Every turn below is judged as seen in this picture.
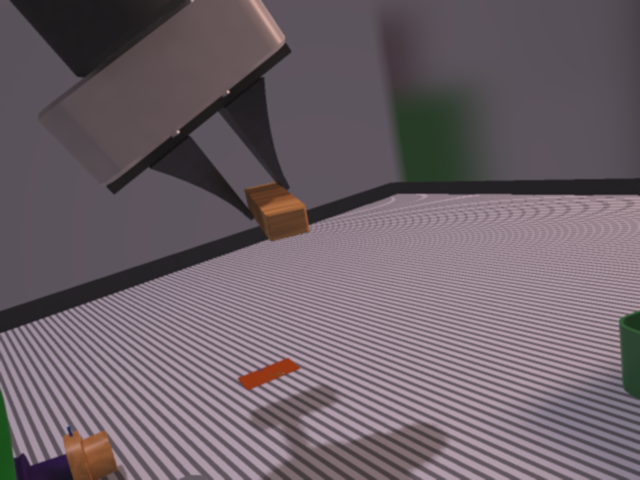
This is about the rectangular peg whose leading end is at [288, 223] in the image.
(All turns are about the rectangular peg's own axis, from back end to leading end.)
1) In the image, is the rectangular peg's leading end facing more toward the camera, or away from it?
toward
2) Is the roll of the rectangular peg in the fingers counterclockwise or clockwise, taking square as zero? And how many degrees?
clockwise, 27 degrees
